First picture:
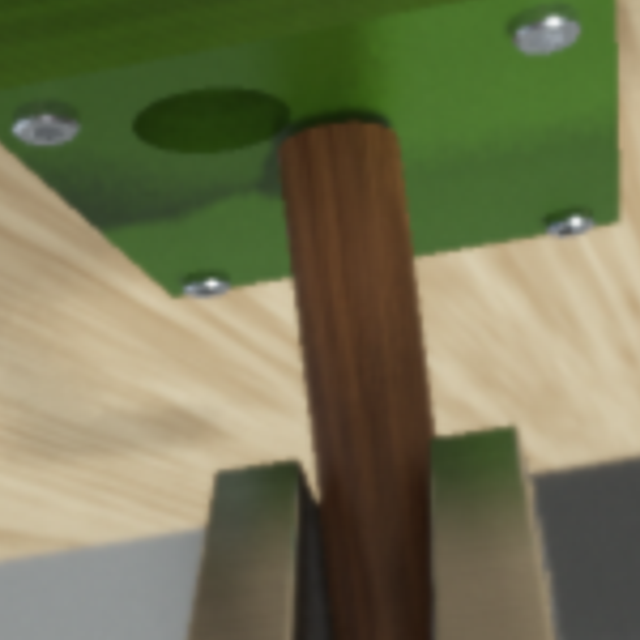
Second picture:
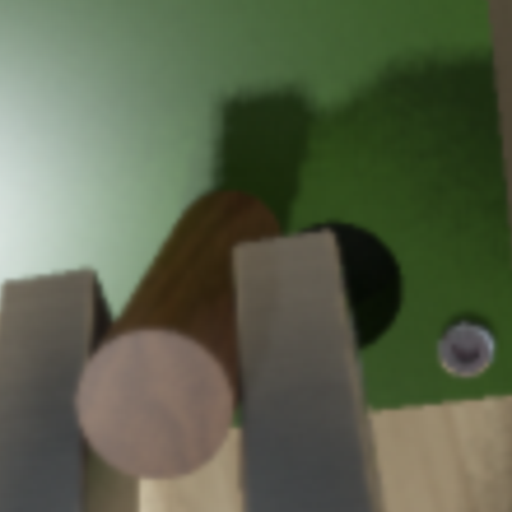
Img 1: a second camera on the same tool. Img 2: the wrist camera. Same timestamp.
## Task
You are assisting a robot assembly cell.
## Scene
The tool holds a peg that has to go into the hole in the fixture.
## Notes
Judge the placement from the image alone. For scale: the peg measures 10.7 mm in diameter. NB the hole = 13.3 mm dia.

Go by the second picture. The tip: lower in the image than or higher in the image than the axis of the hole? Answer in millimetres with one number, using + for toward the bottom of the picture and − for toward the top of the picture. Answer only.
-4.5
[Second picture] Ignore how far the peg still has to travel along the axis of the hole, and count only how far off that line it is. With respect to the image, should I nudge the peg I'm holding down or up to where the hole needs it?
down
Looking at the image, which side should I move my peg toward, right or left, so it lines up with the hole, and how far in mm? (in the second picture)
Right, 10.3 mm
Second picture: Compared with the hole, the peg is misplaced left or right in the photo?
Left
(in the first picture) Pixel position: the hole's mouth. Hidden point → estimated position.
(212, 122)
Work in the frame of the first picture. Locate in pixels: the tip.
(338, 148)
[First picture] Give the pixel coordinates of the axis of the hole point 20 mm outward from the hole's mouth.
(238, 355)
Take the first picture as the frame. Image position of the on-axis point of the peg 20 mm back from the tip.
(365, 373)
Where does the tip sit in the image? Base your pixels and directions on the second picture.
(227, 244)
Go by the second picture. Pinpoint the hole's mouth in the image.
(334, 289)
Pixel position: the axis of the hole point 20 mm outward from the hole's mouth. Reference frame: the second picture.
(325, 345)
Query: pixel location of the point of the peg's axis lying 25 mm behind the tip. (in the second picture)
(197, 310)
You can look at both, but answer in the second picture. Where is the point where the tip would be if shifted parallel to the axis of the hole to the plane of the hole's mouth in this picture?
(229, 241)
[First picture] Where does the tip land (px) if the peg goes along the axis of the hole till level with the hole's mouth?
(336, 129)
